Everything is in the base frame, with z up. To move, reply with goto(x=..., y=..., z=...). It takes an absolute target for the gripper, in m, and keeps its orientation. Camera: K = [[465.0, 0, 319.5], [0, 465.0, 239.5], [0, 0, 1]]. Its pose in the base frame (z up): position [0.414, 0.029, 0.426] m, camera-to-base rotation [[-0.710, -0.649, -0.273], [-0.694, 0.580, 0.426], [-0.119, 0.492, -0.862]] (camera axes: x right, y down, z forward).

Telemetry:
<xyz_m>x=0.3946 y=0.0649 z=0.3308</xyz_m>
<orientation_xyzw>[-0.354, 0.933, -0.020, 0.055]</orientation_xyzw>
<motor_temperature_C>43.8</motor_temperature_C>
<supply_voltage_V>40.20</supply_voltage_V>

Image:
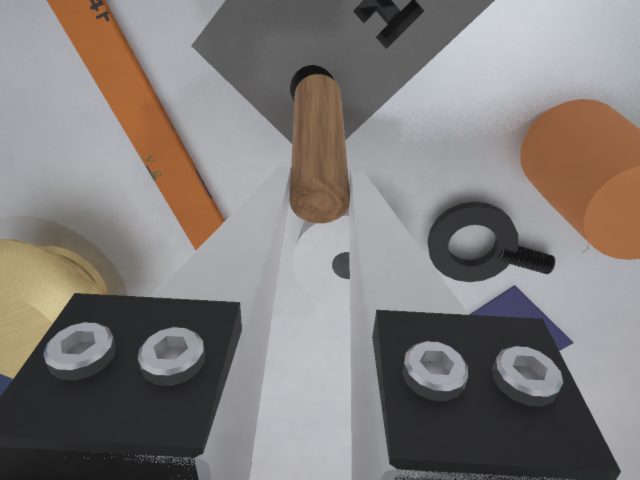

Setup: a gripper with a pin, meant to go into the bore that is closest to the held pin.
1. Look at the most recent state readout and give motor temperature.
43.8 C
